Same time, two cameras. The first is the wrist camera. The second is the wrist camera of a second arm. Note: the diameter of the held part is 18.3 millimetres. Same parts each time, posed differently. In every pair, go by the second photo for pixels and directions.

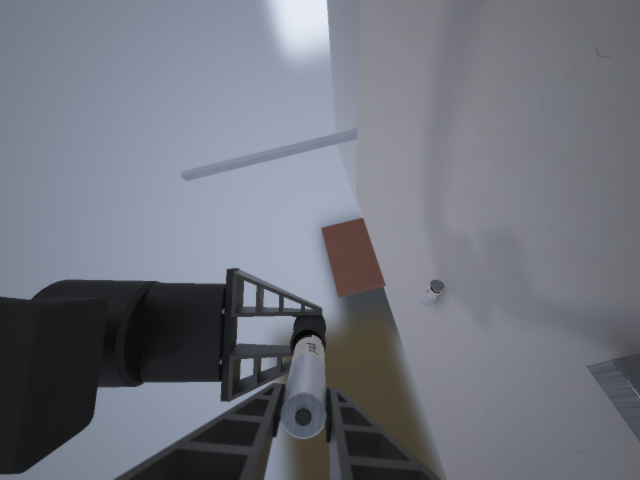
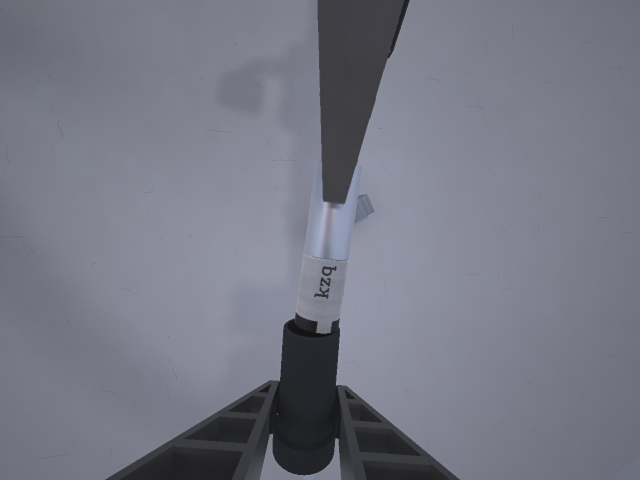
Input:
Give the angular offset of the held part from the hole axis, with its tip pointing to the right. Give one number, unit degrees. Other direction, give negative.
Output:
-4

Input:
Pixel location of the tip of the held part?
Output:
[316, 324]

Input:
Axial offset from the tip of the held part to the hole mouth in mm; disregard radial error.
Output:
1 mm

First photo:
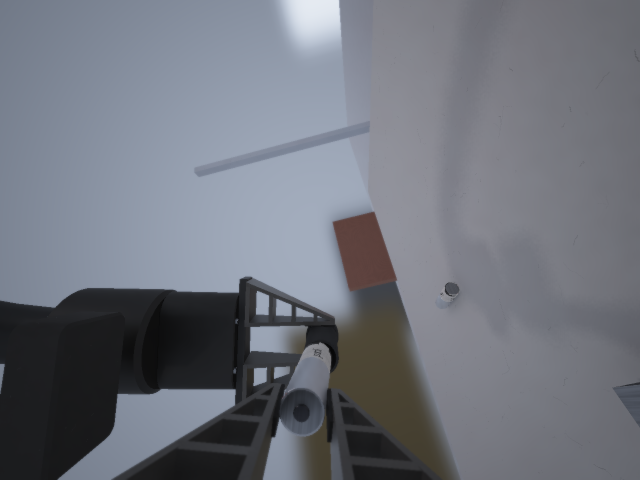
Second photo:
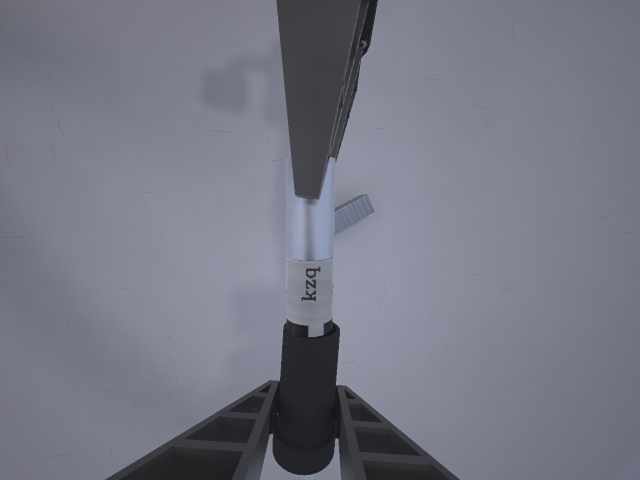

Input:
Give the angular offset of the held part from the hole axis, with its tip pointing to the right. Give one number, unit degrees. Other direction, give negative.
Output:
+3

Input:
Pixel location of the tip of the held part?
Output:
[309, 326]

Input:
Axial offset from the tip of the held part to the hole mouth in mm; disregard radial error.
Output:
1 mm

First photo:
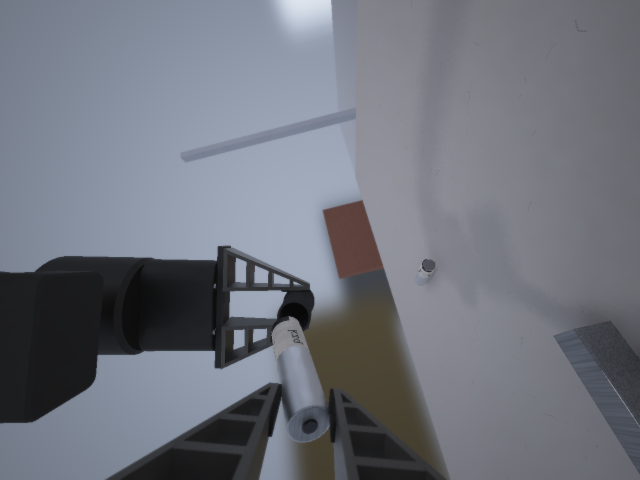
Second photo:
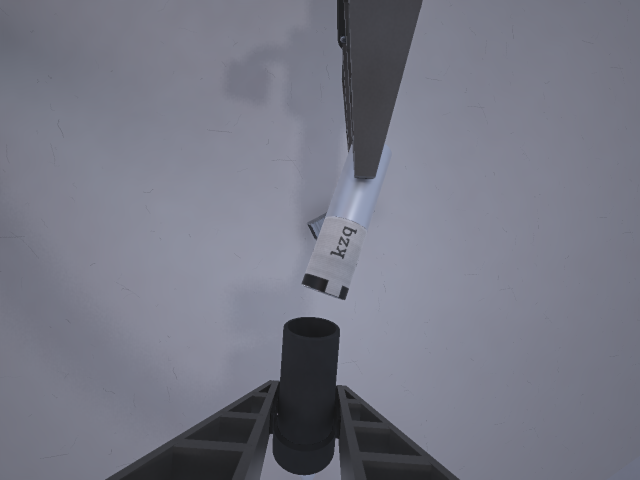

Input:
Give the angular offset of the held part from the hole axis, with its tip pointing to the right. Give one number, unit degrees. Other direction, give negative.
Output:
-15

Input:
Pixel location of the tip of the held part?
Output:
[322, 293]

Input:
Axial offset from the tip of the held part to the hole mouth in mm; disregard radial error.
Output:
15 mm

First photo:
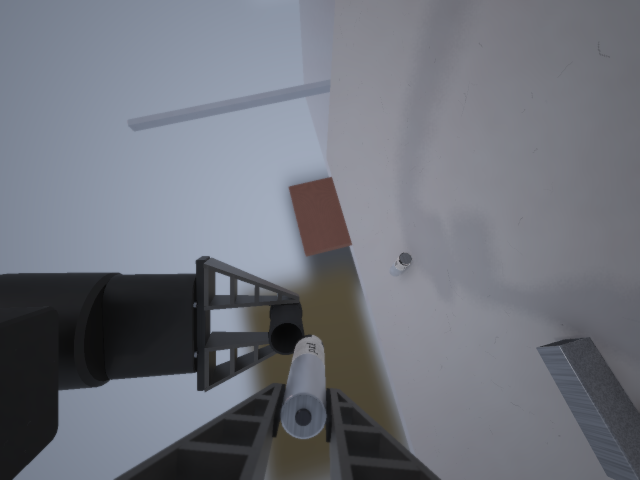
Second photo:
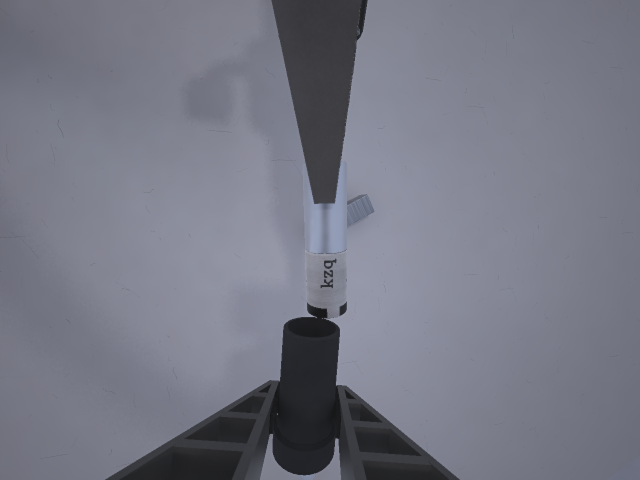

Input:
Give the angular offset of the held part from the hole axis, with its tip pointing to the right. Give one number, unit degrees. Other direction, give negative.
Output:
+5

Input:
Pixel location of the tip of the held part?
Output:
[326, 309]

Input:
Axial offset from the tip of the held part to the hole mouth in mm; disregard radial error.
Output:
3 mm

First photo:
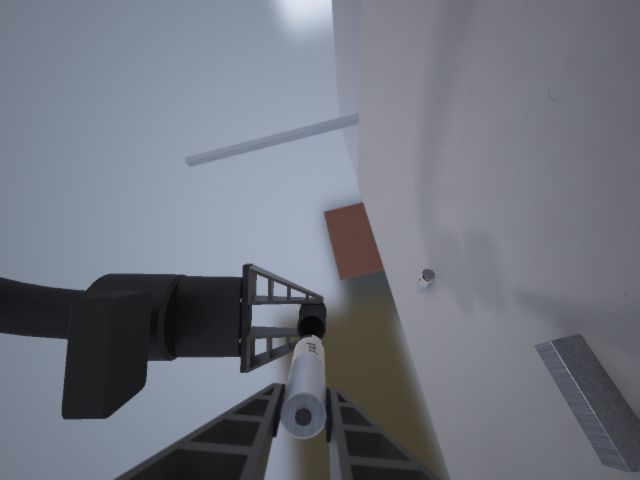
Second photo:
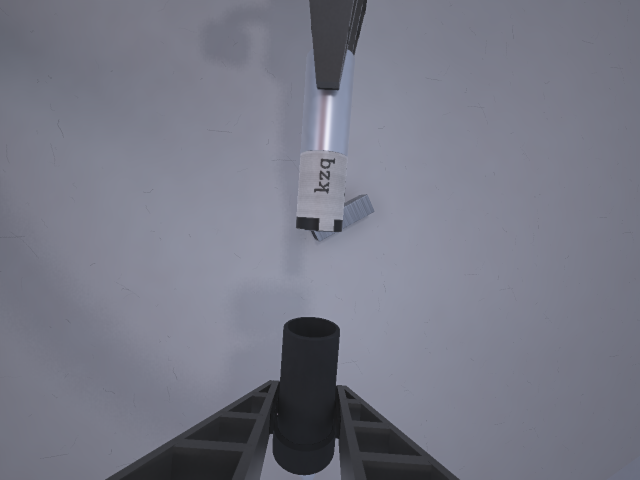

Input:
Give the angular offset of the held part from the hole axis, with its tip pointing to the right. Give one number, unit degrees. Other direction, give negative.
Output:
0

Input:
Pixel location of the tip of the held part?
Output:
[318, 230]

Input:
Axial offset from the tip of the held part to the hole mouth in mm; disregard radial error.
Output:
39 mm

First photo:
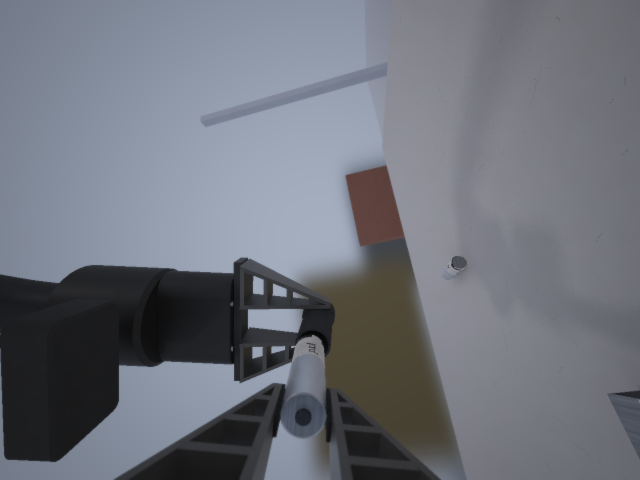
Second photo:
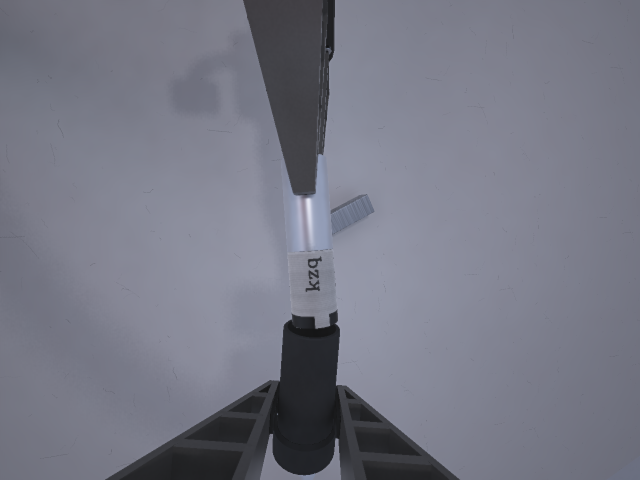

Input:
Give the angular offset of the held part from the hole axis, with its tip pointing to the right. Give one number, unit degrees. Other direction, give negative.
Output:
+8

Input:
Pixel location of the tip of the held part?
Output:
[315, 321]

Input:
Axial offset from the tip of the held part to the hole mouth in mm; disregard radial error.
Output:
3 mm
